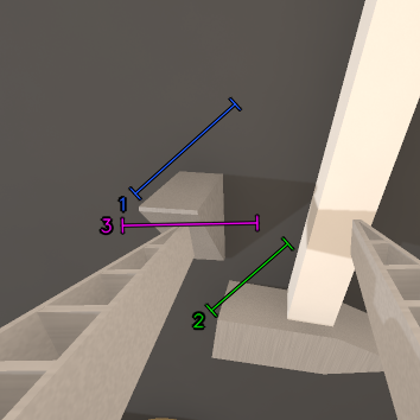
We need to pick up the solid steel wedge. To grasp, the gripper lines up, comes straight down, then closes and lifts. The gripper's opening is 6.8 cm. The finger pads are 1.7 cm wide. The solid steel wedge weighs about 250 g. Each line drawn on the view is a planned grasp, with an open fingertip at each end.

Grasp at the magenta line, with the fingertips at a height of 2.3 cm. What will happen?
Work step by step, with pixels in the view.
Open fingertips: [122, 225] and [257, 222]
Way in: clear.
The fingers overlap it by 1.5 cm from their tips.
Width at the pads: 2.5 cm
Once gripped, the pads press on it head-on.
Weight: about 250 g
Center of mass: [194, 217], 0.1 cm horizontally from the middle of where it's gripped
The pads can hold that.
Answer: It's held firmly, and lifts cleanly.
